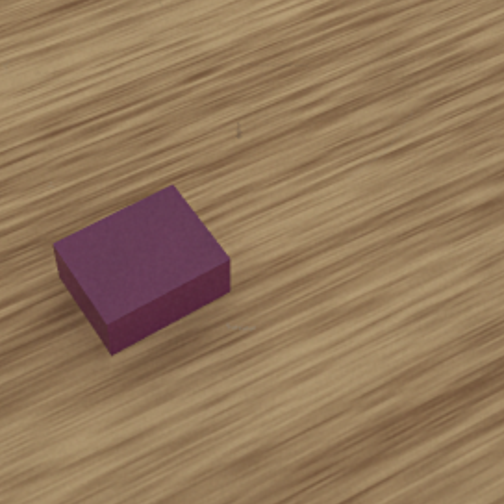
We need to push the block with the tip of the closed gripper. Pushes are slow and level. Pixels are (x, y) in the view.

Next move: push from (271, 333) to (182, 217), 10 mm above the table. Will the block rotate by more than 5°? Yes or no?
Yes

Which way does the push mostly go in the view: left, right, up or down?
up
